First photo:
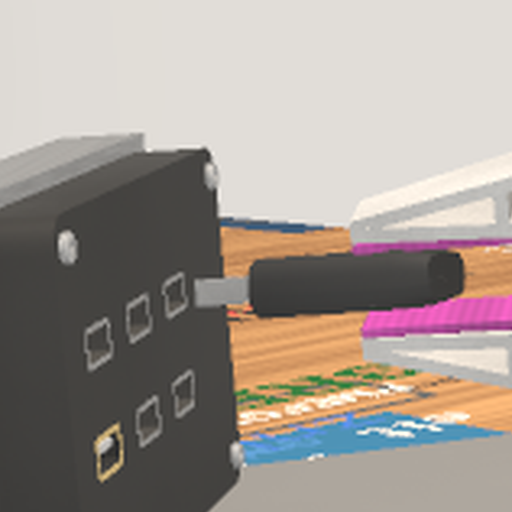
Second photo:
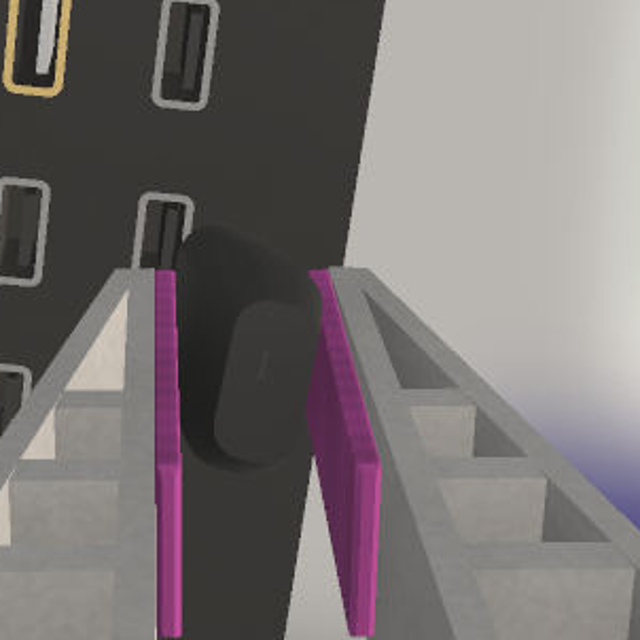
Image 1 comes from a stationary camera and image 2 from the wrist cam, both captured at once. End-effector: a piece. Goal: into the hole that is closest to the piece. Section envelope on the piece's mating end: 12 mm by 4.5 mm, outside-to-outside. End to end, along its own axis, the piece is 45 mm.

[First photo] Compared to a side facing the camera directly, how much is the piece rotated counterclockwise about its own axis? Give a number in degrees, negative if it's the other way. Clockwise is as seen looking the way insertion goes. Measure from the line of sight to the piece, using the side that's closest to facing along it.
1
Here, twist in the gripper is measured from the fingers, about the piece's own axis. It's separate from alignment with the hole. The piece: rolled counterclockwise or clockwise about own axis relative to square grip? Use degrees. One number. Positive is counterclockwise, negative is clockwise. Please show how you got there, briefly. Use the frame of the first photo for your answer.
Across its leading end, its midline runs from [212, 278] to [214, 305]
Square in the fingers, that would run from [210, 279] to [215, 304]
So it's rolled about 13° clockwise
Final answer: -13
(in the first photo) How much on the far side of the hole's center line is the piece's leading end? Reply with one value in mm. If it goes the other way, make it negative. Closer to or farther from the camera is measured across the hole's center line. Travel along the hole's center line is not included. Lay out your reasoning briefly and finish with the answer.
The first photo: leading end at [213, 292], hole at [138, 318]
The second photo: leading end at [196, 294], hole at [161, 247]
Let g be the gap along the axis, d the offset away from the first photo's camera, and s the offset downward in the first photo
s ≈ -3.8 mm
In the first photo it looks 12.9 mm out along the axis: 0.96 g + 0.27 d = 12.9
In the second photo it looks 5.5 mm out along the axis: 0.41 g + 0.88 d - 0.26 s = 5.5
Solving: g = 13.8 mm, d = -1.3 mm
Final answer: -1.3
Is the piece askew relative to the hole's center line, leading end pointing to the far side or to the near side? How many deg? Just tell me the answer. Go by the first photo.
far side, 18°
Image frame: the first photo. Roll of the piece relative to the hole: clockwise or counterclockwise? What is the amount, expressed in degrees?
clockwise, 7°
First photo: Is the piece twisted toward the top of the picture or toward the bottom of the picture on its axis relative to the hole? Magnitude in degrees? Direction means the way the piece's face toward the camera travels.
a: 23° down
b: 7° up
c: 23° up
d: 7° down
b
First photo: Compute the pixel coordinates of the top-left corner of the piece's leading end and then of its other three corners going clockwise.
[193, 280], [230, 277], [232, 303], [195, 307]
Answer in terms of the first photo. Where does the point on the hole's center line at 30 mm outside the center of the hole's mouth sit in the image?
[309, 309]
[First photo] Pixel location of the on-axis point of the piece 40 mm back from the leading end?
[421, 276]
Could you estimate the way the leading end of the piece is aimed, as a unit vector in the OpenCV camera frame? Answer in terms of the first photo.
[-0.88, 0.04, 0.48]
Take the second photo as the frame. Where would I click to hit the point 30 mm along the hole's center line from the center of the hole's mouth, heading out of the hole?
[164, 367]
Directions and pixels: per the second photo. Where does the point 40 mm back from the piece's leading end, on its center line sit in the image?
[256, 369]
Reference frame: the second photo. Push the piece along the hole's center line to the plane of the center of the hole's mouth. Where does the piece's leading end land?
[192, 245]
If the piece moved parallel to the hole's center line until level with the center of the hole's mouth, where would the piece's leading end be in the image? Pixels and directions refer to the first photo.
[135, 296]
